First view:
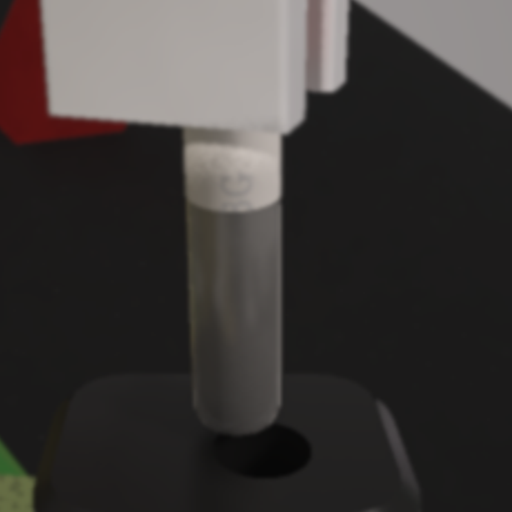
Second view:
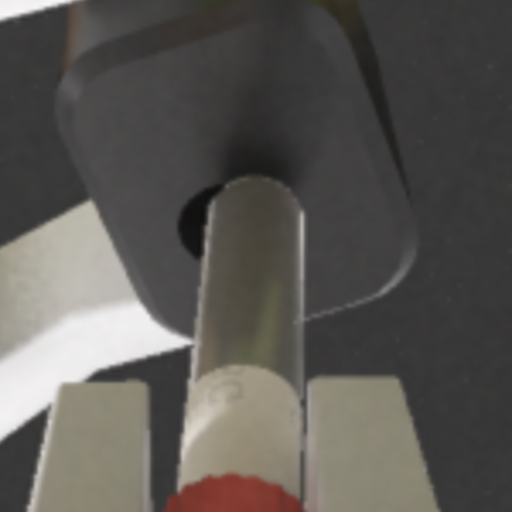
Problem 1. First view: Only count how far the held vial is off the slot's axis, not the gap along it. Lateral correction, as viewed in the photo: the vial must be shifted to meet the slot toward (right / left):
Right

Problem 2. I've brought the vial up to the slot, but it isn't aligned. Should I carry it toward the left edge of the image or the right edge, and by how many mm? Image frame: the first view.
The right edge, 2.3 mm

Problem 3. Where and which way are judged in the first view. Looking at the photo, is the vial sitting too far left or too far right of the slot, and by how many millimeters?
Too far left, 2.3 mm

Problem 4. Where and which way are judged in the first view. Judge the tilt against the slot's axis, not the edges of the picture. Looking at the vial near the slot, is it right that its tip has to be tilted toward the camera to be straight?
Yes

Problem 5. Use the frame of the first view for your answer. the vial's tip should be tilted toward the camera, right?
yes

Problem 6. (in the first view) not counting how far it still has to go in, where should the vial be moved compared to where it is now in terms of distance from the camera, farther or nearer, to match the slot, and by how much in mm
nearer, 3.0 mm

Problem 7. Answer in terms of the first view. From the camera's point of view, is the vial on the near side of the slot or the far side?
The far side.

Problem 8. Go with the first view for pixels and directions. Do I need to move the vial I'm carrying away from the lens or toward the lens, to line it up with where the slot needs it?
I need to move it toward the lens.
